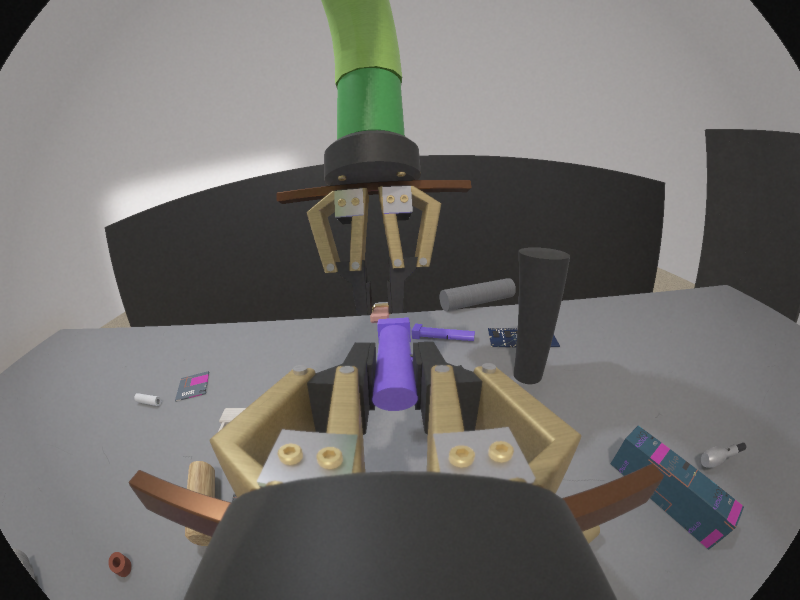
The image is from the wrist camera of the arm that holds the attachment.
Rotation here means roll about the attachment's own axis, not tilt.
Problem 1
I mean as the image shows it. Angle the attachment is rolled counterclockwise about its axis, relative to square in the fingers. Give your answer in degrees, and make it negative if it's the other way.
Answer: 2.8
